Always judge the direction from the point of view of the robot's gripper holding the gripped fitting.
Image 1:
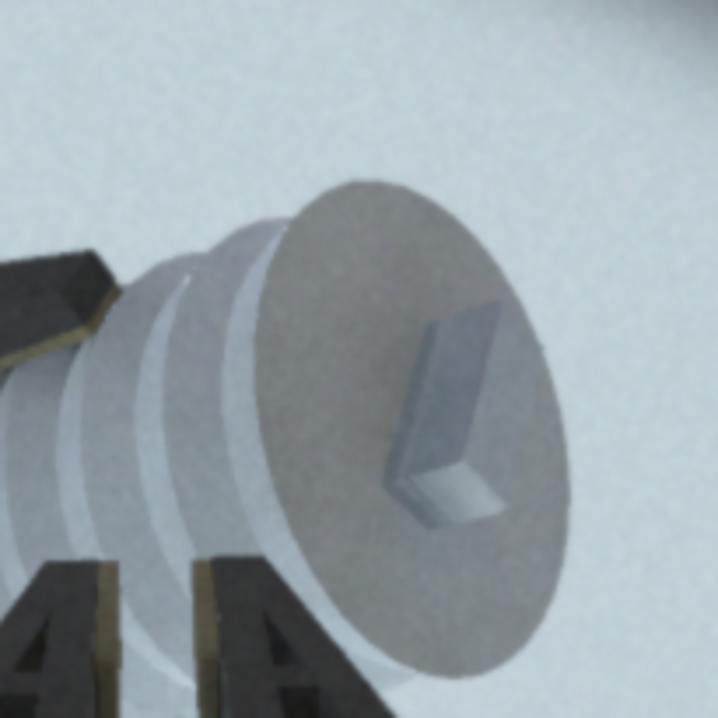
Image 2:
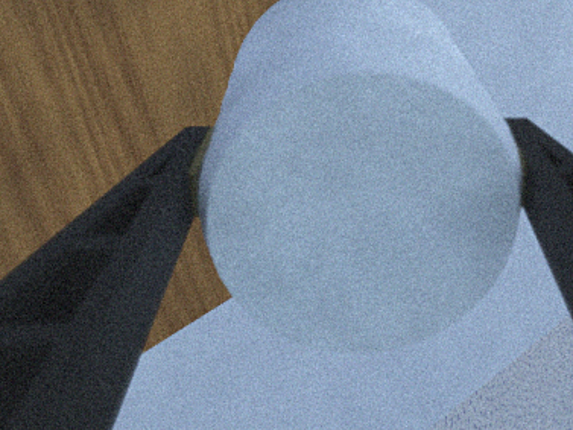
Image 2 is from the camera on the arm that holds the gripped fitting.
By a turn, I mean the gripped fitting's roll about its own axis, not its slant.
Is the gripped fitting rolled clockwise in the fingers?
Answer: Yes

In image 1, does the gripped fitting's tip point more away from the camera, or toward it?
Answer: Toward
